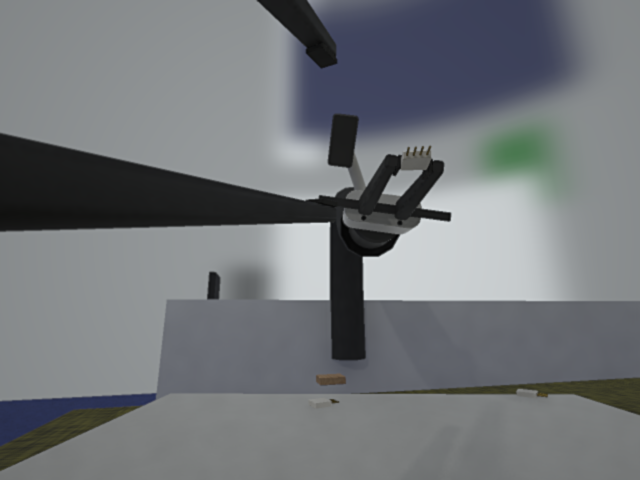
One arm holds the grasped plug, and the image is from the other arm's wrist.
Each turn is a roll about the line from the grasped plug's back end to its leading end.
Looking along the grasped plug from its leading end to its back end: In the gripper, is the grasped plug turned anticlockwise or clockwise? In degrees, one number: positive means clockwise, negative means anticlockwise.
-7
